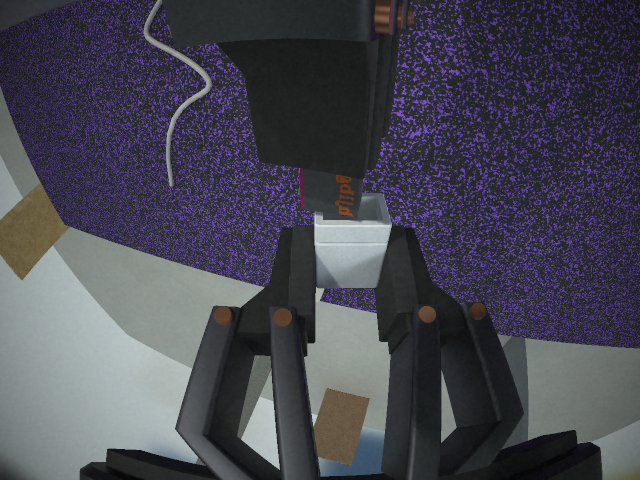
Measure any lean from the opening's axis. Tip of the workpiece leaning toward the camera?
Yes

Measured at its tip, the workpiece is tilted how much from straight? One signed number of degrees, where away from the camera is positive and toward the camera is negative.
-6°

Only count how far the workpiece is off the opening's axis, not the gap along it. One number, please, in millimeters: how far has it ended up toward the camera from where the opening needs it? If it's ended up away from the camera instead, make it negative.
+1.7 mm

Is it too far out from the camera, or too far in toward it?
Too far in toward the camera, 1.7 mm.

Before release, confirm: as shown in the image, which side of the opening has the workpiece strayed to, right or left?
Left

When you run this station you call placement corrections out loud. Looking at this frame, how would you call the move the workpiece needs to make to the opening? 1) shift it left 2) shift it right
2

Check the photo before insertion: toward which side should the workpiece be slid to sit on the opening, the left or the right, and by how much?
The right, 5.4 mm

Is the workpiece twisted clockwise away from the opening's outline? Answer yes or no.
Yes

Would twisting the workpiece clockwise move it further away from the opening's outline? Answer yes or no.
Yes

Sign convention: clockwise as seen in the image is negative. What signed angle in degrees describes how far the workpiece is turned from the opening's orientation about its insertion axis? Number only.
-15

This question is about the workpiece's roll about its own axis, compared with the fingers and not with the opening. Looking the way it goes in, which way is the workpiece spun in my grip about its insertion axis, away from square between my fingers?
Counterclockwise

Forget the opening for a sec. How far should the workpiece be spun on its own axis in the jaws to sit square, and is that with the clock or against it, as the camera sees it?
4 degrees with the clock
